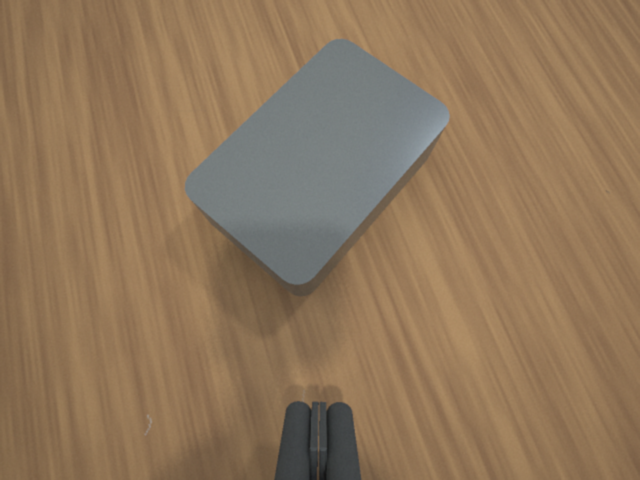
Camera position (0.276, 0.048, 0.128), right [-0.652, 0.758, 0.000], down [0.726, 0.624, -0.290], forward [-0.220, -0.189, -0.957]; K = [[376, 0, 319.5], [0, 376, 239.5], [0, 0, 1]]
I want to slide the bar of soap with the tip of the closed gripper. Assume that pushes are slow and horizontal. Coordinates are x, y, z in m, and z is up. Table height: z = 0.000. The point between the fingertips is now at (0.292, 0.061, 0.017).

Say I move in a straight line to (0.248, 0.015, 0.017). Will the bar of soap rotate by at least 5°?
Yes

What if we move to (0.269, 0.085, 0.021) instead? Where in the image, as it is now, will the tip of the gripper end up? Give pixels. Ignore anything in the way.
(445, 432)

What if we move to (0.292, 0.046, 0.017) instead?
(275, 394)
